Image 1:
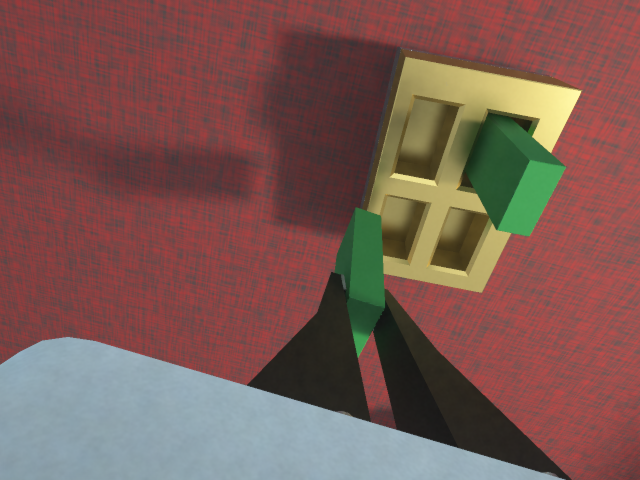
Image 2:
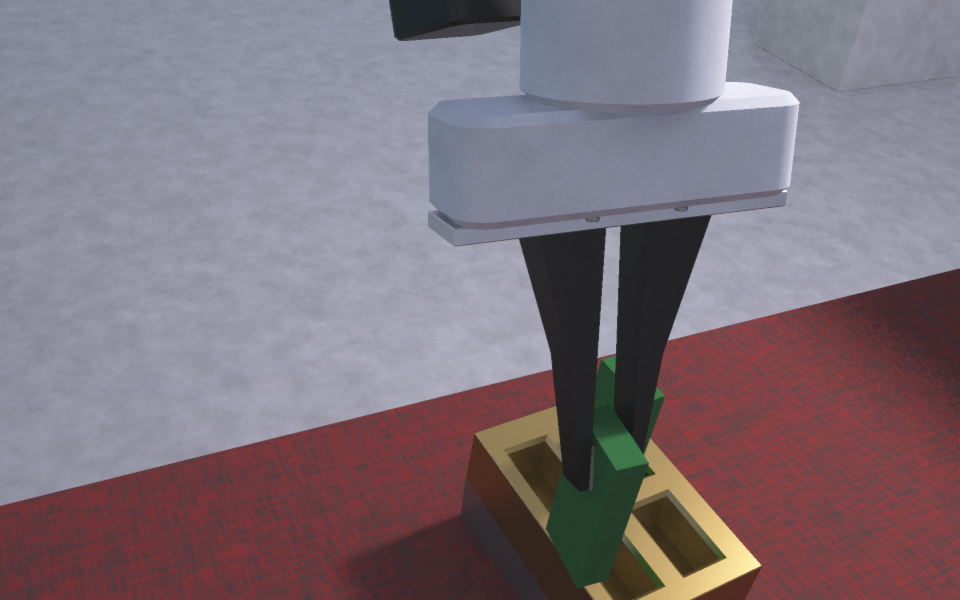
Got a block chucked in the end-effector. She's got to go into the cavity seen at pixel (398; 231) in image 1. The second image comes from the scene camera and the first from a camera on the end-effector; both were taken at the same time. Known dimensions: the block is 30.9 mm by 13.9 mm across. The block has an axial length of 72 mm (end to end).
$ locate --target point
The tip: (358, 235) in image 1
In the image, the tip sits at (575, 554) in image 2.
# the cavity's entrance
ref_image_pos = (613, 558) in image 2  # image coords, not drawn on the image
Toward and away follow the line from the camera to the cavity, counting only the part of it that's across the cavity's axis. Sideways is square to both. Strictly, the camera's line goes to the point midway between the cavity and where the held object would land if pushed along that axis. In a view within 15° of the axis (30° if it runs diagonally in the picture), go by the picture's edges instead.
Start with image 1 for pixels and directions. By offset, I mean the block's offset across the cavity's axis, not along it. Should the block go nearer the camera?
No

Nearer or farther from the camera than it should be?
nearer

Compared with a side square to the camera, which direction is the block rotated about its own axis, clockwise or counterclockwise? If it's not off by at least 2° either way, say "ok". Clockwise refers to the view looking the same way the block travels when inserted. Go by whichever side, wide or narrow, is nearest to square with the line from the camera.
Clockwise

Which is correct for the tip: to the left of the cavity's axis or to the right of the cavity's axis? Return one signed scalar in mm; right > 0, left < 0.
-21.9

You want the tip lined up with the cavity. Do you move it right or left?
Right

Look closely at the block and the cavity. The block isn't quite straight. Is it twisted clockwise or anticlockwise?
clockwise

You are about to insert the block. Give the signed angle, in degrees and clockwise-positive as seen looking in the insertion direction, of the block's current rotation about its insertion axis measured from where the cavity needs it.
+8.2°
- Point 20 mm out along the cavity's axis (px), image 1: (400, 250)
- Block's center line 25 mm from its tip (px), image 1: (356, 261)
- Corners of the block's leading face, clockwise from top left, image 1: (355, 206), (381, 215), (360, 261), (336, 253)
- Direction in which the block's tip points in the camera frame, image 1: [0.11, -0.52, 0.85]
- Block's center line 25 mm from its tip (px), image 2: (587, 516)
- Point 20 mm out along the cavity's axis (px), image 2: (623, 530)
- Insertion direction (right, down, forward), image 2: [-0.13, 0.77, 0.63]
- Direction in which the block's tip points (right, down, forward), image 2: [-0.13, 0.77, 0.62]
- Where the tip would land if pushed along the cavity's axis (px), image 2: (568, 575)
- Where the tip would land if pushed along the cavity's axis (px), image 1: (359, 222)

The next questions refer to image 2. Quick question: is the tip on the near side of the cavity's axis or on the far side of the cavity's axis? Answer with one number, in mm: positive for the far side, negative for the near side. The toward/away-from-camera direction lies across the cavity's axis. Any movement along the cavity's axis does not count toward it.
-16.9

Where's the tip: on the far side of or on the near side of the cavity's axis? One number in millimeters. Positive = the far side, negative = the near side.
-16.9
